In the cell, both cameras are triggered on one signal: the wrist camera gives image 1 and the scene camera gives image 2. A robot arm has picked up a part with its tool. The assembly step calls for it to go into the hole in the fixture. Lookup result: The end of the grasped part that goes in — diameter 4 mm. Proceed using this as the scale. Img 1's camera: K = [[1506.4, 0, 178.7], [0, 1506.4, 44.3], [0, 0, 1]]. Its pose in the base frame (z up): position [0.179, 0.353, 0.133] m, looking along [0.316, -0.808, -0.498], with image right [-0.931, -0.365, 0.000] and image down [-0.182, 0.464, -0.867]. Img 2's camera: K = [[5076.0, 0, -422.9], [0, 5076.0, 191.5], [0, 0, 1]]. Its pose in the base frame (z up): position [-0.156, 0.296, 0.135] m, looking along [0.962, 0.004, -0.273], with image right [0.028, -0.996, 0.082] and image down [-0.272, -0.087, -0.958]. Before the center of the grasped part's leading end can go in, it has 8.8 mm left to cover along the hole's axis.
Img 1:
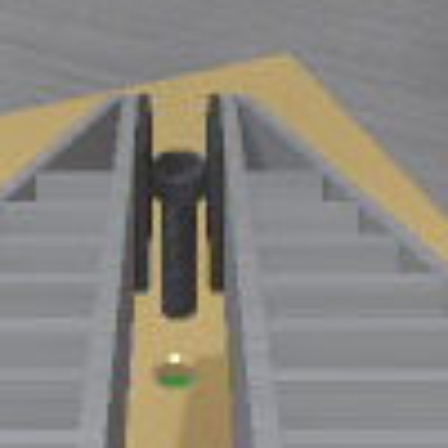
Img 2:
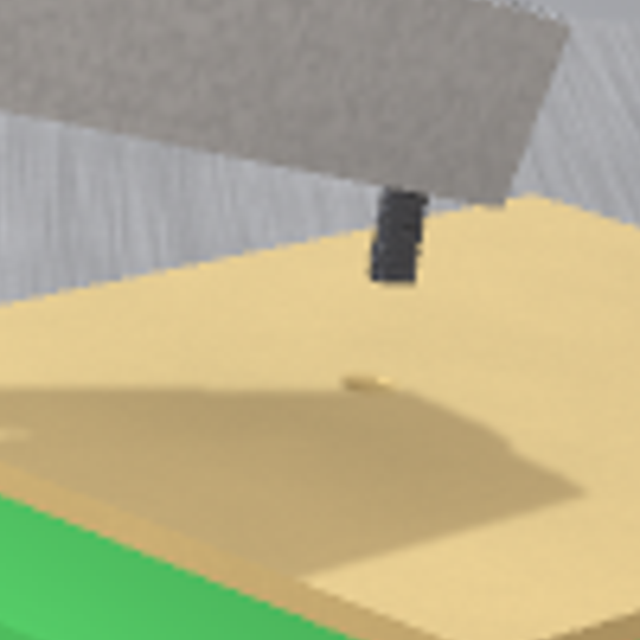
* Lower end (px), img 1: [178, 310]
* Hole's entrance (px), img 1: [174, 372]
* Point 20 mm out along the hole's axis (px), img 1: [174, 229]
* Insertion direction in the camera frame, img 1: [0.00, 0.87, 0.50]
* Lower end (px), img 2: [390, 279]
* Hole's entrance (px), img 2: [370, 383]
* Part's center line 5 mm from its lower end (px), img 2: [400, 218]
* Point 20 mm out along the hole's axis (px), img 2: [402, 140]
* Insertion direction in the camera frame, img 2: [-0.08, 0.96, 0.27]
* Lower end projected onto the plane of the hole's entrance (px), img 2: [376, 385]
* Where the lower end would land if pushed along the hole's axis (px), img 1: [178, 370]
